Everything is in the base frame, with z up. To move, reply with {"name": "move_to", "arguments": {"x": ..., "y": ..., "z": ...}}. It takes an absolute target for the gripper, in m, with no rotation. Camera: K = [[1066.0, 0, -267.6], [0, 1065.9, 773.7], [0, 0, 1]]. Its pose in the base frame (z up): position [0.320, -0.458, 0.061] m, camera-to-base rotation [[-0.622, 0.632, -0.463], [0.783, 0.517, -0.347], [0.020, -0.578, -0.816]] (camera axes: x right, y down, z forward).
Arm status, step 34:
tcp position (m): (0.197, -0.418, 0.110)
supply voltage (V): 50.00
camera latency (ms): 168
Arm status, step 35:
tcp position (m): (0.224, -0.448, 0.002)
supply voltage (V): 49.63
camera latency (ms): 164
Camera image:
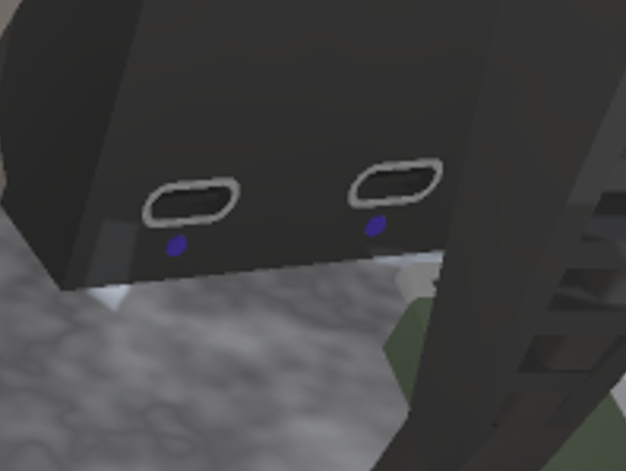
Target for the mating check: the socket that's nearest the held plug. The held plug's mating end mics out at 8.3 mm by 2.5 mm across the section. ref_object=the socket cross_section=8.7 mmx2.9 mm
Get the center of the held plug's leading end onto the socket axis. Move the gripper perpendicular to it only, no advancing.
{"name": "move_to", "arguments": {"x": 0.221, "y": -0.445, "z": 0.003}}
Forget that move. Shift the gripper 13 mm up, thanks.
{"name": "move_to", "arguments": {"x": 0.224, "y": -0.448, "z": 0.015}}
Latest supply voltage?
49.63 V
